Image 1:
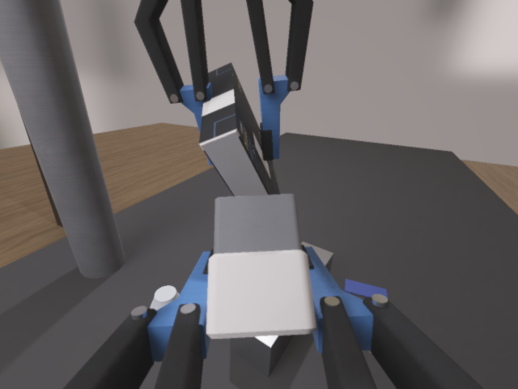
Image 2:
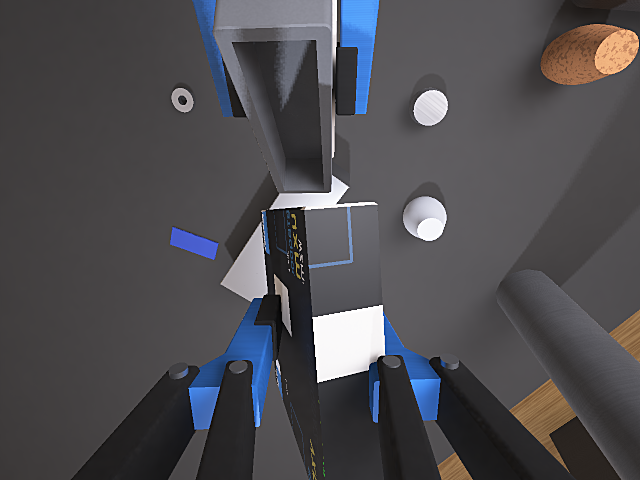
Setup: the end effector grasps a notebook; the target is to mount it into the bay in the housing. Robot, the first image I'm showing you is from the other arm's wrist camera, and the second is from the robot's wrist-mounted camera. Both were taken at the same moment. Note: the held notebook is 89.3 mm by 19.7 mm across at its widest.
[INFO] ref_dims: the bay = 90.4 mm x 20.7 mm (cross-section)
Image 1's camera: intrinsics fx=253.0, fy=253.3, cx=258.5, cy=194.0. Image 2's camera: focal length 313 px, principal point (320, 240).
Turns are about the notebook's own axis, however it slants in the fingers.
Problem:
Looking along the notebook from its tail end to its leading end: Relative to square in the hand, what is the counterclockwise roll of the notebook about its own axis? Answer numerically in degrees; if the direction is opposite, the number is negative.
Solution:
-16
